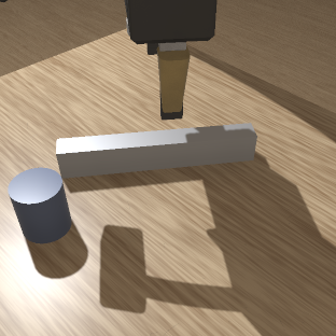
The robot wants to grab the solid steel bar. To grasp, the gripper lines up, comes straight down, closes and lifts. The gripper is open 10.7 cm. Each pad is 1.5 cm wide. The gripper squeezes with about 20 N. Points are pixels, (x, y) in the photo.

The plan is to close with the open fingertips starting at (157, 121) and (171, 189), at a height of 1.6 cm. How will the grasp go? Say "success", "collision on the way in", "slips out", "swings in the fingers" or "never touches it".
success
